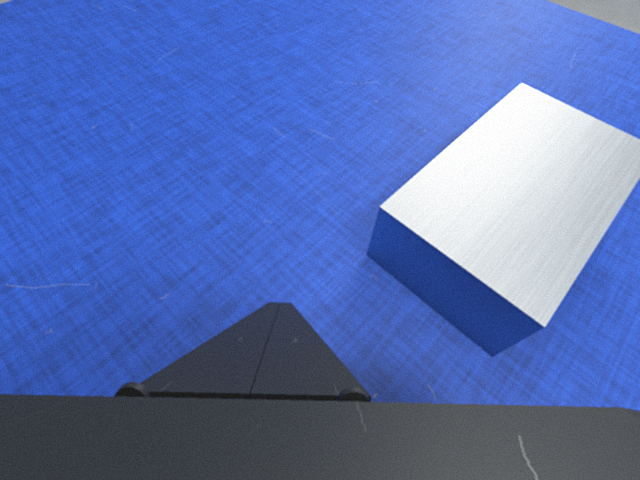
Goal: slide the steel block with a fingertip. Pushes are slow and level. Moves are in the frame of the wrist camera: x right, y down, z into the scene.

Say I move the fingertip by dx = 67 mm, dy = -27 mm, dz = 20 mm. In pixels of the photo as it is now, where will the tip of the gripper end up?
[460, 235]

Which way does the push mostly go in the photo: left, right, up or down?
right

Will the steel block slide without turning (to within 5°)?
Yes

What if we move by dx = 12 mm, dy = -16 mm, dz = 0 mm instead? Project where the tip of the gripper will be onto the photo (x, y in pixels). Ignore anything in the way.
[318, 266]

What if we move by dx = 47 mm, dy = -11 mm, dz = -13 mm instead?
[436, 289]

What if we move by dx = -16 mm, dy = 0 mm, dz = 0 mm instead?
[232, 316]
